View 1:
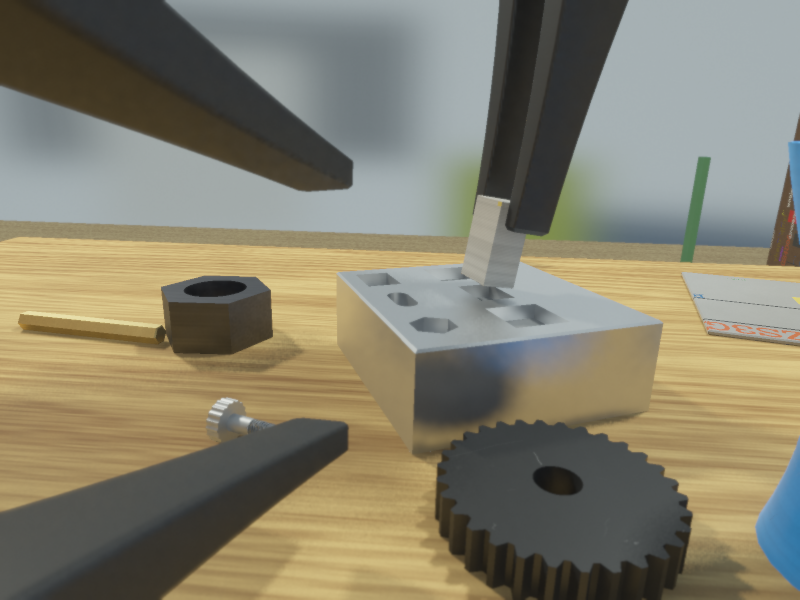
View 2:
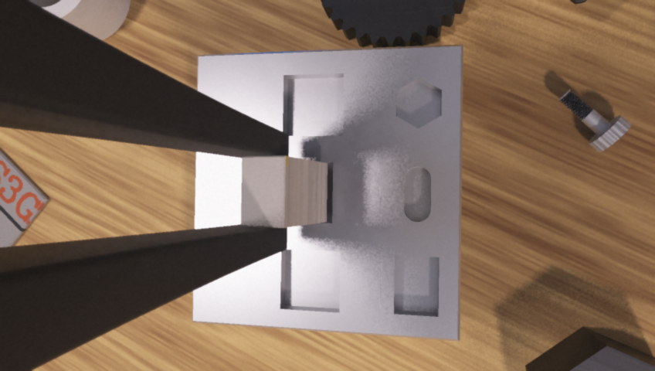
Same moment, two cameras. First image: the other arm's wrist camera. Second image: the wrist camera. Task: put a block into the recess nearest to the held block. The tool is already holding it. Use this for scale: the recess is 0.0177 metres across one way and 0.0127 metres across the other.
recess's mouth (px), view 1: (485, 291)
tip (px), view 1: (486, 281)
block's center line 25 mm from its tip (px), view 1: (502, 208)
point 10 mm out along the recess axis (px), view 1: (487, 263)
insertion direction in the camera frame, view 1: [-0.02, 0.96, 0.29]
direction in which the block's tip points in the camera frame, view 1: [-0.18, 0.96, 0.23]
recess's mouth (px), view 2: (311, 192)
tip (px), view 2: (308, 192)
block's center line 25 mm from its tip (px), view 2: (267, 191)
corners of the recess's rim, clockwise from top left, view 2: (290, 162), (333, 162), (332, 223), (289, 222)
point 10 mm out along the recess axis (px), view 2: (303, 192)
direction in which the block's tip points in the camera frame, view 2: [0.35, 0.02, 0.94]
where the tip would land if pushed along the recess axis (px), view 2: (311, 192)
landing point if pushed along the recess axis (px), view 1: (485, 291)
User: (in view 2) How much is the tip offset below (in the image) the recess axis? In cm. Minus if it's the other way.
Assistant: -0.01
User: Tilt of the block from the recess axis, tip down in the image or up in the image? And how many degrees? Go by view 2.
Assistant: 0°
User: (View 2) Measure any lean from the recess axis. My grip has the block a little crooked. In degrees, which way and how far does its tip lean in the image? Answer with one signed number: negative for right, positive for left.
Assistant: -10°
